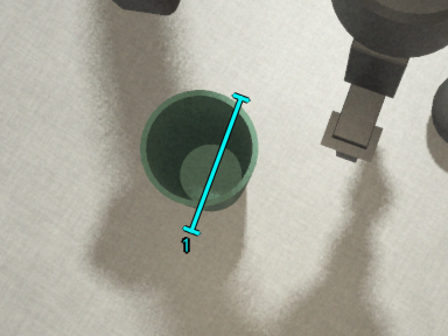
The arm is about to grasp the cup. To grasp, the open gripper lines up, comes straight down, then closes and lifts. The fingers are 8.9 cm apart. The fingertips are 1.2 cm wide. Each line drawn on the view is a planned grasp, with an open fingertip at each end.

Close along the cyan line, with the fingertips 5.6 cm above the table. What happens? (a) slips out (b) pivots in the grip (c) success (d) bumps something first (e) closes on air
c
